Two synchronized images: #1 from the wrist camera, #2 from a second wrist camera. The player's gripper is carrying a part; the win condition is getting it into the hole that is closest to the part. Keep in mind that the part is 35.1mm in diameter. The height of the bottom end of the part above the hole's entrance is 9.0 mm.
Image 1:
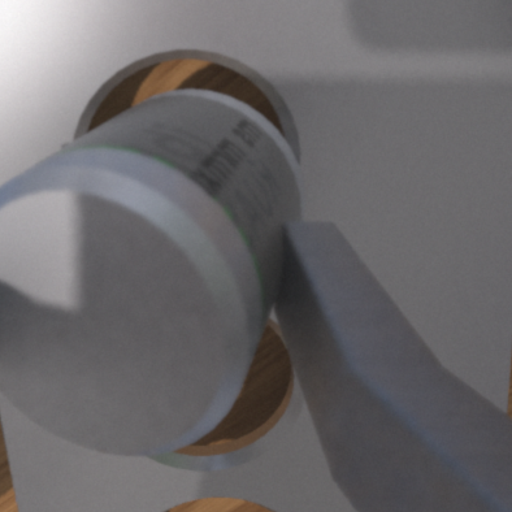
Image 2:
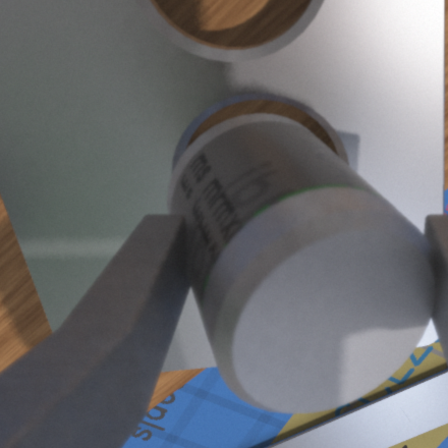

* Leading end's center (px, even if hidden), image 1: [198, 191]
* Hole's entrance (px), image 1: [185, 163]
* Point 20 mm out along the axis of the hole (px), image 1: [192, 206]
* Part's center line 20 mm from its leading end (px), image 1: [158, 238]
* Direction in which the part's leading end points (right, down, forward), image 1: [0.37, -0.28, 0.89]
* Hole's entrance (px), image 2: [261, 179]
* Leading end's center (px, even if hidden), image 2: [250, 190]
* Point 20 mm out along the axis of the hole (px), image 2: [256, 224]
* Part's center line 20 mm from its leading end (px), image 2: [282, 238]
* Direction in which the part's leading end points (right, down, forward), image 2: [-0.37, -0.39, 0.84]
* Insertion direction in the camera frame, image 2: [-0.03, -0.41, 0.91]
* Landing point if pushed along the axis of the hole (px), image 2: [253, 172]
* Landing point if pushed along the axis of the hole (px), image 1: [194, 173]
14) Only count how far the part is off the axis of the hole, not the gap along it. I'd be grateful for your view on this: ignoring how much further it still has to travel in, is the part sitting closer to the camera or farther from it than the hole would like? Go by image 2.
closer
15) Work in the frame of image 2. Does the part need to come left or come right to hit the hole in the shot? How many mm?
Right, 2.0 mm
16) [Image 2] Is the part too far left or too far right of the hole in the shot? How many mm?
Left, 2.0 mm
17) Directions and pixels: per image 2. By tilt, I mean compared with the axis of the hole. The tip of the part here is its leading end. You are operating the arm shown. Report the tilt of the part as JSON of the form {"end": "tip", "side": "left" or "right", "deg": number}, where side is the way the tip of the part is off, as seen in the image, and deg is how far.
{"end": "tip", "side": "left", "deg": 20}
